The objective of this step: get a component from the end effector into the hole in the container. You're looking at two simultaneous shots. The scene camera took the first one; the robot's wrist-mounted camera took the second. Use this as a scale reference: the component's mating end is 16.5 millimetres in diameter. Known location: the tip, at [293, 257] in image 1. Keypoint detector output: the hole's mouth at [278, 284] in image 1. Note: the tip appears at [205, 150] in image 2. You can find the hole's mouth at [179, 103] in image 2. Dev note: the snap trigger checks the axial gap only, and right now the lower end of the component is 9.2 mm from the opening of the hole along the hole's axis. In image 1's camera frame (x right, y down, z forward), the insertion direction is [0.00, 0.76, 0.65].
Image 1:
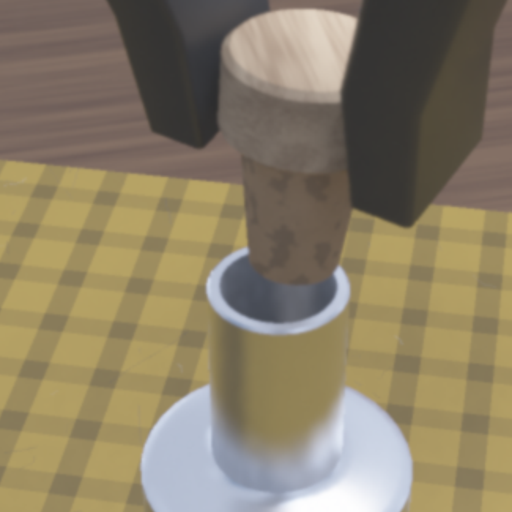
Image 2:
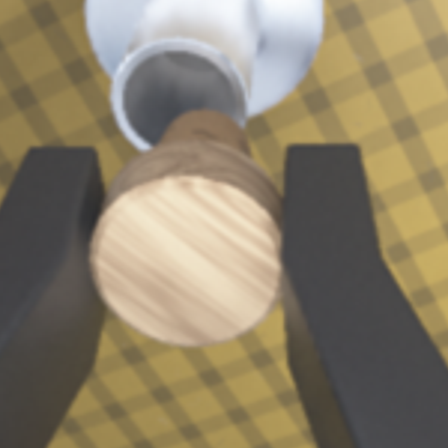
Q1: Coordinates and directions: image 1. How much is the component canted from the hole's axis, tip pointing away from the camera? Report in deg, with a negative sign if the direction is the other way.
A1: -2

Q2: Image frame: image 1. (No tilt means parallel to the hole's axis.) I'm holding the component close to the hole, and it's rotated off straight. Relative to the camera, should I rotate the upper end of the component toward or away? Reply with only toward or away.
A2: toward

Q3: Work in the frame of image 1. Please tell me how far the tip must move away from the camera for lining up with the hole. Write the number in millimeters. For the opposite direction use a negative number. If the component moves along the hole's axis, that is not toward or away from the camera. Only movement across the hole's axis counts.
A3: 5.2

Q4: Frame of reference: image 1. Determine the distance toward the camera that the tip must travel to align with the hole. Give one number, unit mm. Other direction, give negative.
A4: -5.2

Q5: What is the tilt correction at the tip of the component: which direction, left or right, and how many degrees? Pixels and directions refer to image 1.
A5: Right, 3°

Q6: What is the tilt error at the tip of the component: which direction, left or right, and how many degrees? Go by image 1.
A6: Left, 3°
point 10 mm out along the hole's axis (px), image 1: [278, 230]
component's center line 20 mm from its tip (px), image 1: [304, 135]
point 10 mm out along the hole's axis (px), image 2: [171, 134]
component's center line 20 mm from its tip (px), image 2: [195, 216]
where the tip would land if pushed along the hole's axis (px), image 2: [211, 122]
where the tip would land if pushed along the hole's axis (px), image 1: [292, 308]
